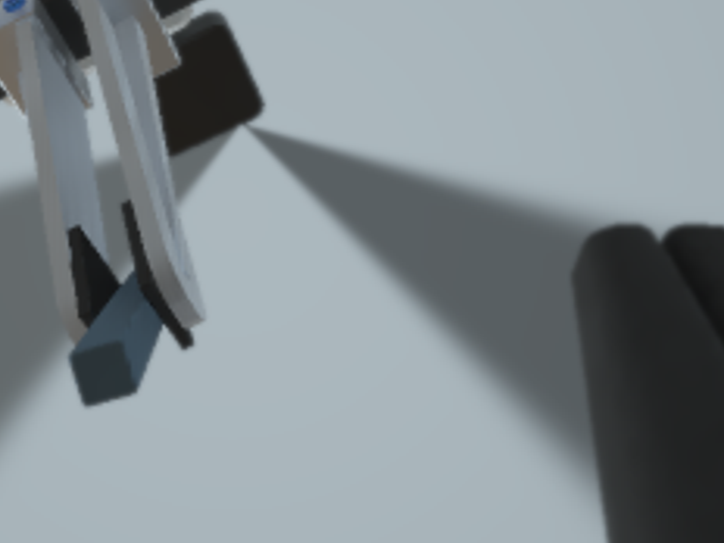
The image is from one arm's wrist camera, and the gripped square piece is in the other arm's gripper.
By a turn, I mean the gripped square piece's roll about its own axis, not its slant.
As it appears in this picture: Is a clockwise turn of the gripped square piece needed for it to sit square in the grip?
No
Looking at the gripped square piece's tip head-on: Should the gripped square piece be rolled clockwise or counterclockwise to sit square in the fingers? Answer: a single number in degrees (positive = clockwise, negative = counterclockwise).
-10
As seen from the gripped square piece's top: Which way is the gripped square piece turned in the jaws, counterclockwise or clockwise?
Counterclockwise
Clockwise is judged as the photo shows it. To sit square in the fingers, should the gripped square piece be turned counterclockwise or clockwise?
Counterclockwise
